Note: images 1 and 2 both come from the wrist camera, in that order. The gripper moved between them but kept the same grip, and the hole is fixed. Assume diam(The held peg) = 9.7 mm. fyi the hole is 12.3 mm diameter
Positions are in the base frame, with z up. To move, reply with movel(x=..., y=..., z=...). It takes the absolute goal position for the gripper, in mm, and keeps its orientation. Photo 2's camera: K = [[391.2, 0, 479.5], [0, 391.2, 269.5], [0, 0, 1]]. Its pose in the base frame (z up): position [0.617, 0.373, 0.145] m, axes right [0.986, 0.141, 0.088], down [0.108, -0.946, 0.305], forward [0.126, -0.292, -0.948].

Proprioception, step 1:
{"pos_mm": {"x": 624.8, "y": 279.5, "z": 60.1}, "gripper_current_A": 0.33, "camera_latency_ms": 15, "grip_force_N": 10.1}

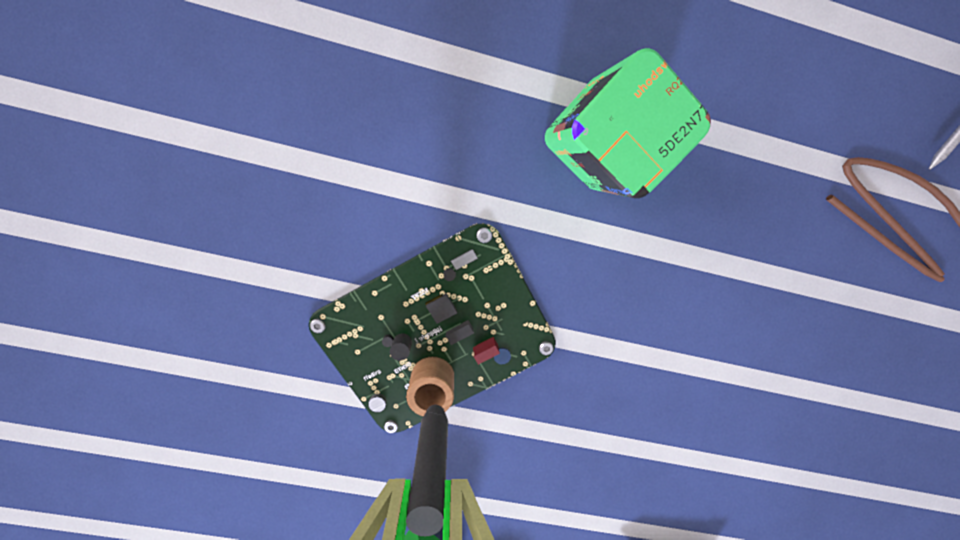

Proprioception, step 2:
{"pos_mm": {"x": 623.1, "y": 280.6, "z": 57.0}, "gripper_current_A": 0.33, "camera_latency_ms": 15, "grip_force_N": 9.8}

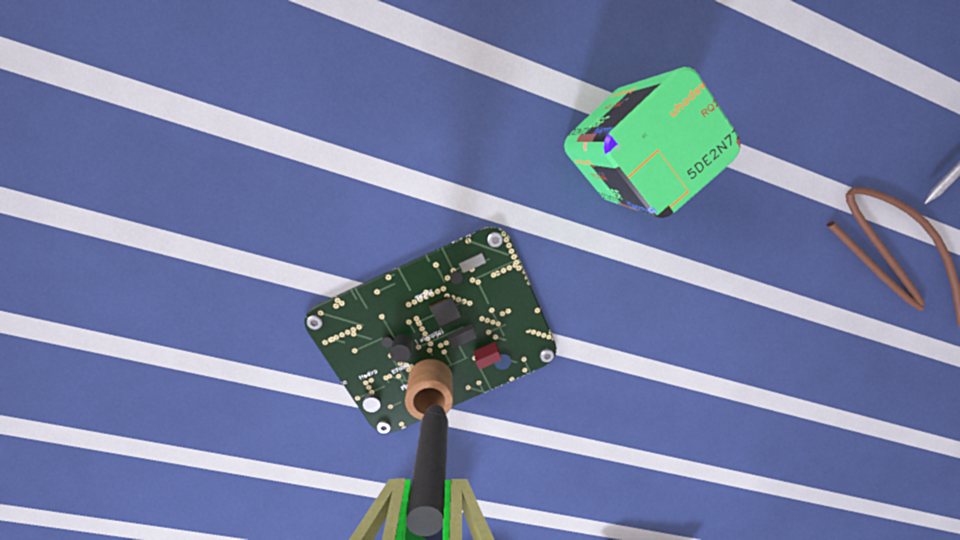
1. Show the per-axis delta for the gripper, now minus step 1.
{"x": -1.7, "y": 1.1, "z": -3.1}
